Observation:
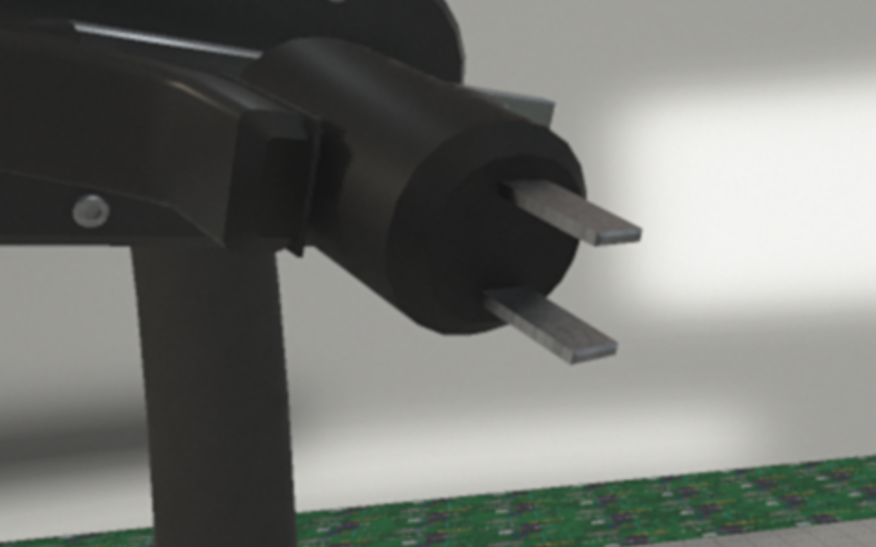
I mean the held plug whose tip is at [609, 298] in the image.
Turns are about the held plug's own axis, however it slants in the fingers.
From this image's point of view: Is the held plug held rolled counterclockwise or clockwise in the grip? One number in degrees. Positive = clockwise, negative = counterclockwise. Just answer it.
-5

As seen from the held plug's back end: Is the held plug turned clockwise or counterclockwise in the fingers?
Clockwise

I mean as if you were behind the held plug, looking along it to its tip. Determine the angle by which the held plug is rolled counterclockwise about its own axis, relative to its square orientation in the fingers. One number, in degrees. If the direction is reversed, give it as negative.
-5
